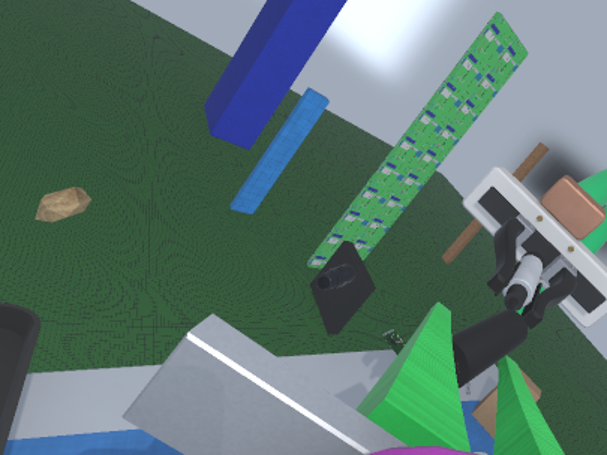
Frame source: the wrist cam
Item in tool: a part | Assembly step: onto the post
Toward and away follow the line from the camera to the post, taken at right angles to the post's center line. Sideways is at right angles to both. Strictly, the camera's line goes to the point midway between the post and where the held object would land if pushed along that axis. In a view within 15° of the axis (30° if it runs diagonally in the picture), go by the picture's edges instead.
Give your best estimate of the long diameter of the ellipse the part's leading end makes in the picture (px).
39
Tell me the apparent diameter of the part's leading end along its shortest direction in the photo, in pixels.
31
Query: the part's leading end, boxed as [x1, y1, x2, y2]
[495, 309, 527, 346]
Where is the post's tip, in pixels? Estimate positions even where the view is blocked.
(510, 308)
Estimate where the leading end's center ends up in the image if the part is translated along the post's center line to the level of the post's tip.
(516, 314)
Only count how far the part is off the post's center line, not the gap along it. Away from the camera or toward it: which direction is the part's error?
Away from the camera.
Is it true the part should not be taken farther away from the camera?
Yes
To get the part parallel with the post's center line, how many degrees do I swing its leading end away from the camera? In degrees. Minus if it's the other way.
0
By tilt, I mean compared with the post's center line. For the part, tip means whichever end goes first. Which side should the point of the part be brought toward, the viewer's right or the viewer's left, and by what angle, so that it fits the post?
The viewer's left, 18°
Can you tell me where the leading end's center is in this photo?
(511, 327)
